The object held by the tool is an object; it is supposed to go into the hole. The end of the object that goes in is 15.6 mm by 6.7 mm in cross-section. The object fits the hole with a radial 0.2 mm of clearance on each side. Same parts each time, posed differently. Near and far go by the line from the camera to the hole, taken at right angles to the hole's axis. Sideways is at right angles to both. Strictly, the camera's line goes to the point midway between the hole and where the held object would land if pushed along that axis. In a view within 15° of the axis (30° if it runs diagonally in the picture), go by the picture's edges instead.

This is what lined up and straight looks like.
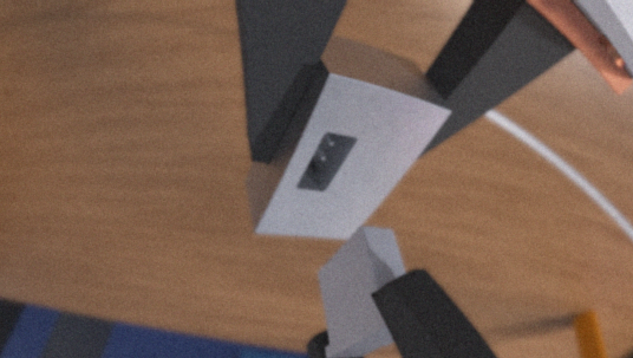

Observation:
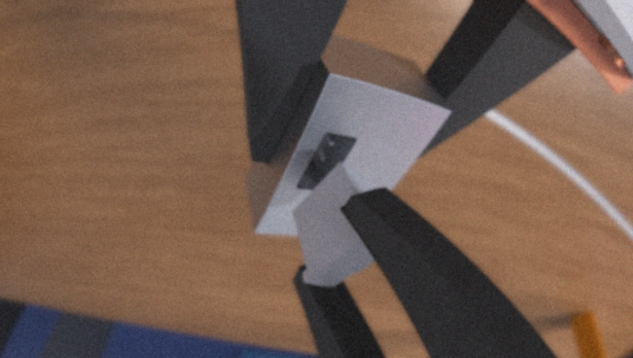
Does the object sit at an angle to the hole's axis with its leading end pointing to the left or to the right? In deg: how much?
2° left
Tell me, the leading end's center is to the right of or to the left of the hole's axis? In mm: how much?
1.5 mm left
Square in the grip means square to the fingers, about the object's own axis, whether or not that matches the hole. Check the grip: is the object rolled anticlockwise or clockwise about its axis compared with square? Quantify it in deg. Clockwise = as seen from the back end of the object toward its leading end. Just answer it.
16° clockwise
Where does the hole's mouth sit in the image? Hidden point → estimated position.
(325, 164)
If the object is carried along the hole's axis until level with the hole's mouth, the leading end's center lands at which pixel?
(321, 174)

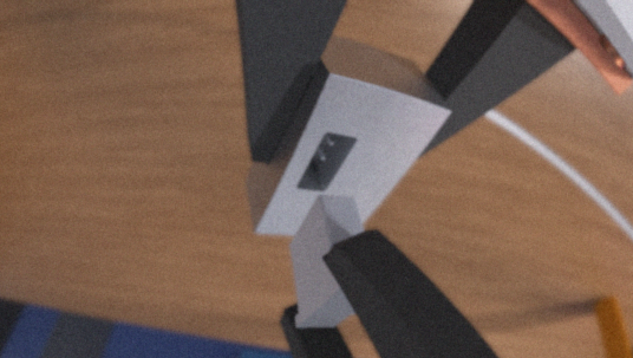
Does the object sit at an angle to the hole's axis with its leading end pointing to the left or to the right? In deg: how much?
2° right
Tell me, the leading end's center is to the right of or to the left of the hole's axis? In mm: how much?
4.2 mm left
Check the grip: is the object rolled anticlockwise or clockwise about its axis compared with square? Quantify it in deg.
0°
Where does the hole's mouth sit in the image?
(325, 164)
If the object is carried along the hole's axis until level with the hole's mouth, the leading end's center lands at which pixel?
(302, 162)

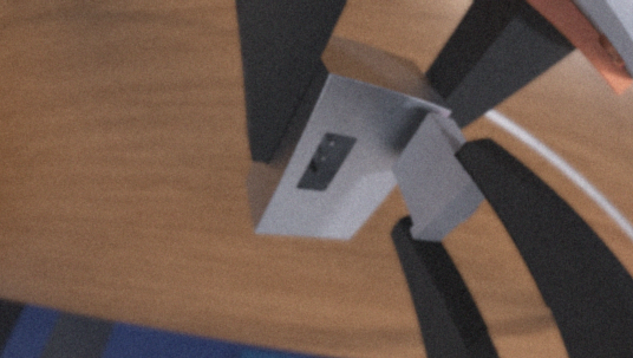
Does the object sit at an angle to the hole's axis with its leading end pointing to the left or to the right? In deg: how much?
0°
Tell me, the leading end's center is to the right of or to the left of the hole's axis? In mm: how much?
19.3 mm right
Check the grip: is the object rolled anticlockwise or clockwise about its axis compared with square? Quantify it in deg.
0°
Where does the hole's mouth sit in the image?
(325, 164)
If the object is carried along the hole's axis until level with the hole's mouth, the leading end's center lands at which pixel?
(417, 137)

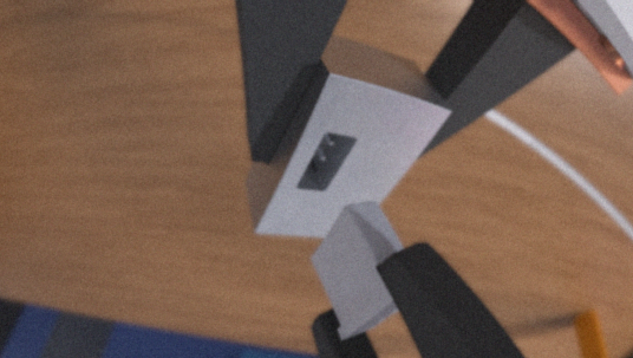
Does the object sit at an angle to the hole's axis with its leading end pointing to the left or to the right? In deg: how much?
13° left
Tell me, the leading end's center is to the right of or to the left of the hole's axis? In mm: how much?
1.0 mm left
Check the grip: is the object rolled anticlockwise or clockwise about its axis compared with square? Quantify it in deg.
3° anticlockwise
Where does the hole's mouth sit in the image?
(325, 164)
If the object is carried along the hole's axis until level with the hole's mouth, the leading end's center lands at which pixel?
(318, 160)
